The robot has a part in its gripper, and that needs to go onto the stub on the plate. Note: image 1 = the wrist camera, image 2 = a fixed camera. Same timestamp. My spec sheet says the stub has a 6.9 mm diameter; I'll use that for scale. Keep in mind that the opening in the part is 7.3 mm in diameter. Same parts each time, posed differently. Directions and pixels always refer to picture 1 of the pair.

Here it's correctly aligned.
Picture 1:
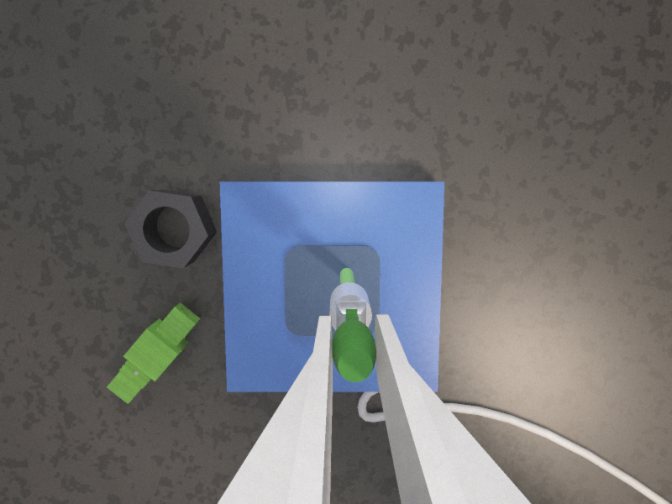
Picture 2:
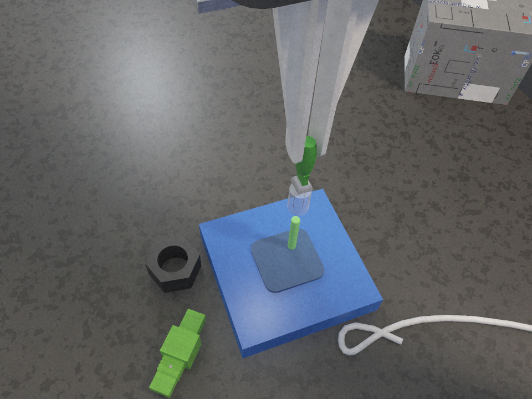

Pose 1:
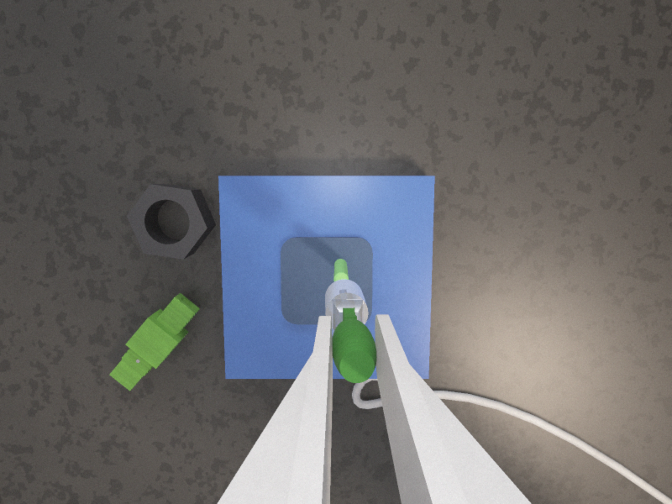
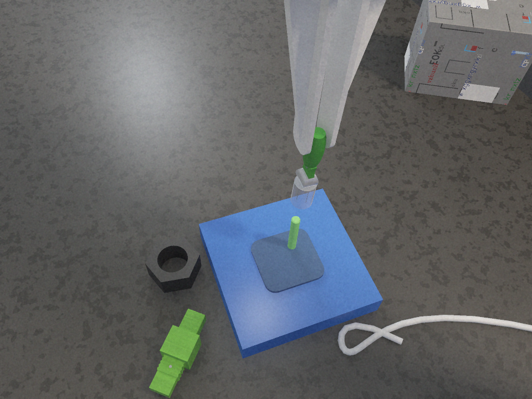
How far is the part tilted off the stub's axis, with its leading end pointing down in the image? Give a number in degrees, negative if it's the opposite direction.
-1
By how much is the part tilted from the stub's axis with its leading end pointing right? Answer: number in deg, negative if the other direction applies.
-2
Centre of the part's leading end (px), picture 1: [343, 297]

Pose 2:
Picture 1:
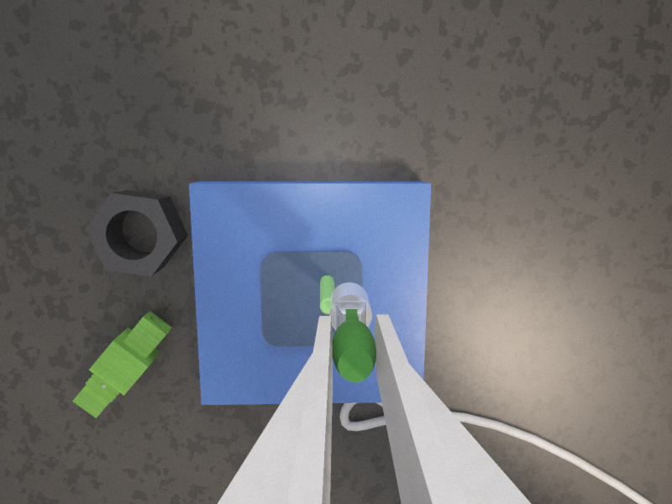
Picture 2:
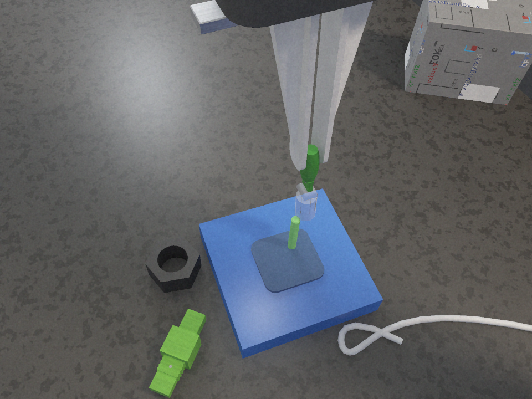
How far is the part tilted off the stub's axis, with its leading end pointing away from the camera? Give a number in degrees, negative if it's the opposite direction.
3
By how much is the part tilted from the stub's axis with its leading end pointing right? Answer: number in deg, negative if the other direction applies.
2
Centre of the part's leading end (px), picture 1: [349, 300]

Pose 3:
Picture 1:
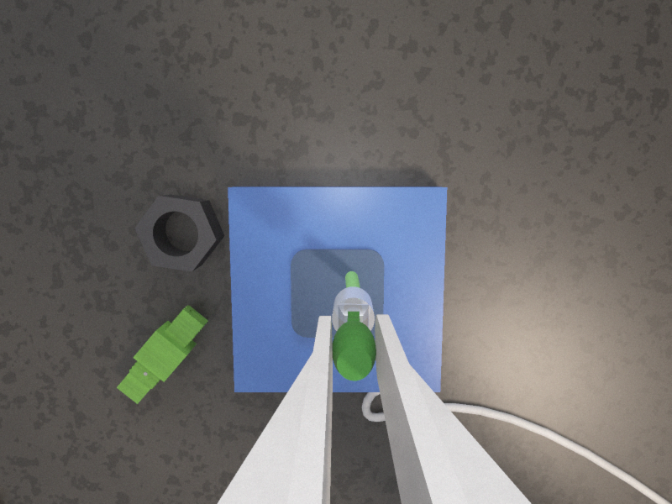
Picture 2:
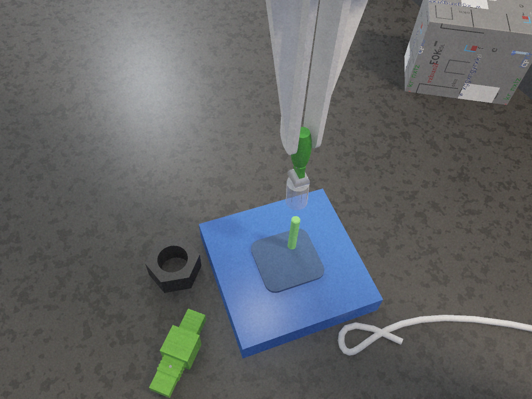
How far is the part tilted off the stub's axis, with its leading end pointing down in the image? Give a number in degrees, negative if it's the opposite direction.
2
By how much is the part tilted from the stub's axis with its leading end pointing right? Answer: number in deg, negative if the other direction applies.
2
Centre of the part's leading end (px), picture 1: [353, 305]

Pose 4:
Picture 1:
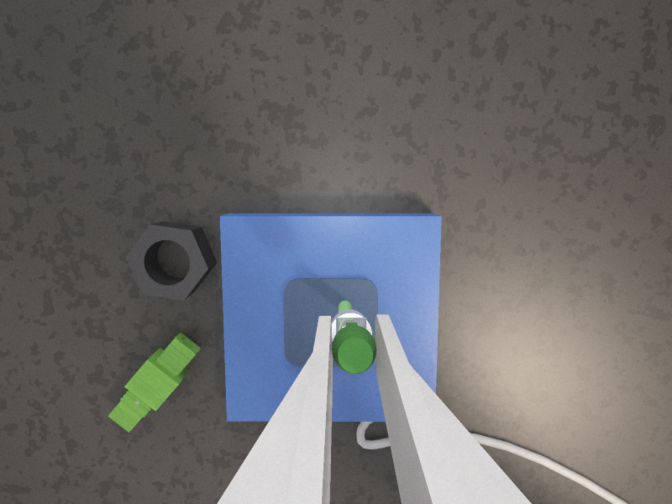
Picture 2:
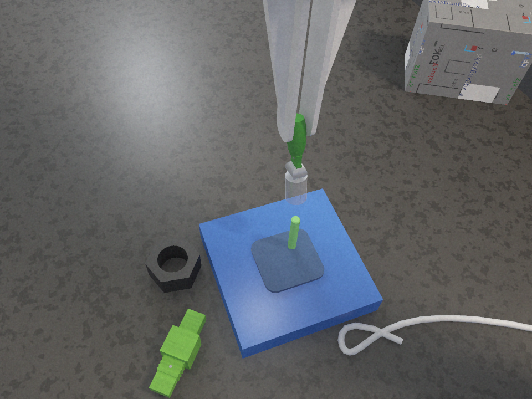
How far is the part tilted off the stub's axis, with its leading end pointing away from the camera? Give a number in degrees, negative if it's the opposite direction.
11
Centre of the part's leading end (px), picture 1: [349, 328]

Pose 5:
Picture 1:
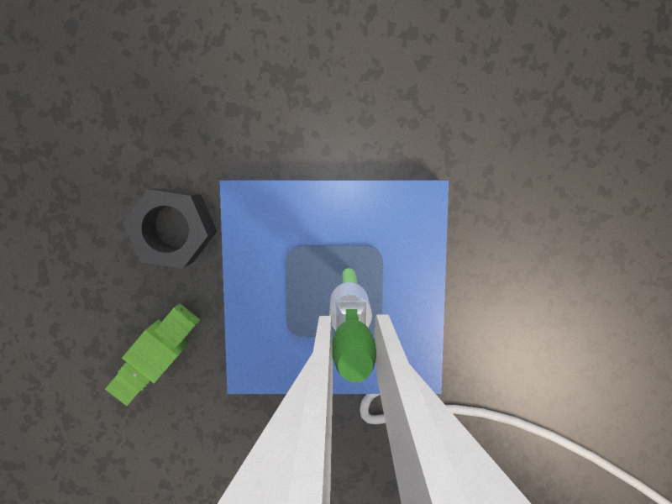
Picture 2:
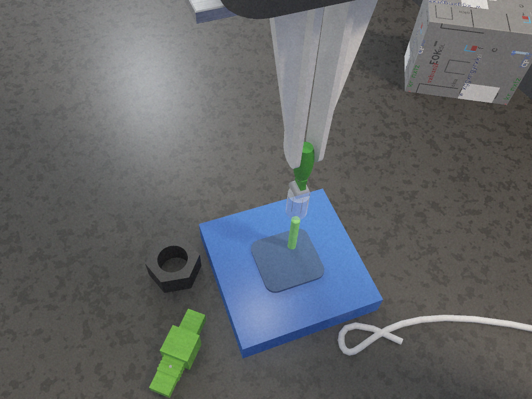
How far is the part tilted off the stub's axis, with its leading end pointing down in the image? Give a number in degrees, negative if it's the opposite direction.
0
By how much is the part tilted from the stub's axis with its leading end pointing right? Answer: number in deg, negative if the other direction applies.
0
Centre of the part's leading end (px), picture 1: [349, 300]
